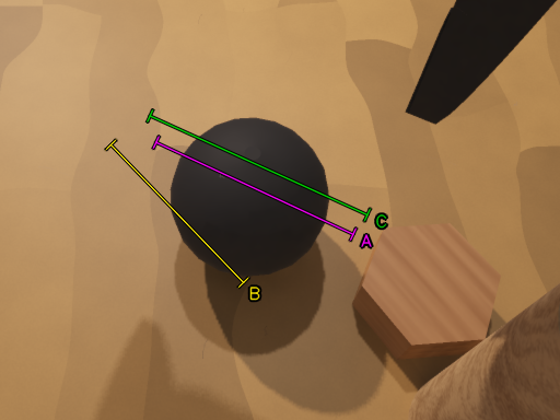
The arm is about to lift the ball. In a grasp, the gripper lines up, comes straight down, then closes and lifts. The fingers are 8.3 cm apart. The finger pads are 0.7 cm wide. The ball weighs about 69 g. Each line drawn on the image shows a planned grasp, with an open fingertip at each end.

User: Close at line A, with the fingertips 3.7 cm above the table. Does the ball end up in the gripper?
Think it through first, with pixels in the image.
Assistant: Open fingertips: (156, 142) and (353, 234)
Way in: clear.
The fingers overlap it by 2.3 cm from their tips.
Width at the pads: 5.7 cm
Once gripped, the pads press on it about 10° from head-on.
Weight: about 69 g
Center of mass: (249, 197), 0.1 cm horizontally from the middle of where it's gripped
The pads can hold that.
Answer: Yes.
